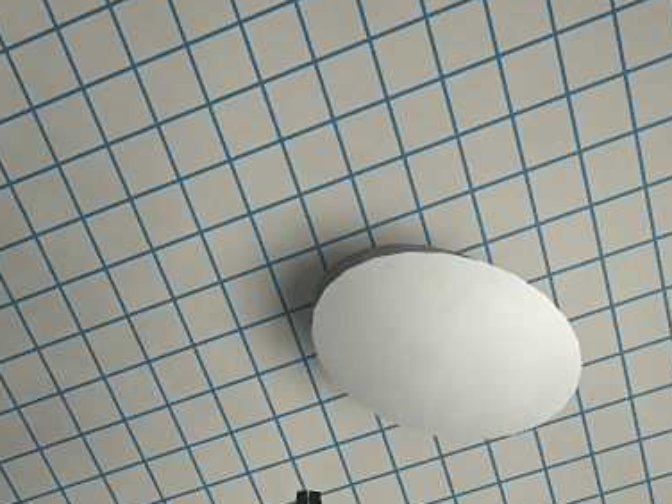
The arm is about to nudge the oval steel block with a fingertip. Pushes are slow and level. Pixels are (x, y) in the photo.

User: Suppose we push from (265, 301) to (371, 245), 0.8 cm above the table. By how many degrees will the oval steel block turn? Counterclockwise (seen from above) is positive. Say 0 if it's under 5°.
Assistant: -20

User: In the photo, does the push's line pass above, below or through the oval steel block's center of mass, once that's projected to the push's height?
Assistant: Above it

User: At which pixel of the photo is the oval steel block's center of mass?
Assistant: (435, 337)

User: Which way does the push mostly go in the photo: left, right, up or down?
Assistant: right
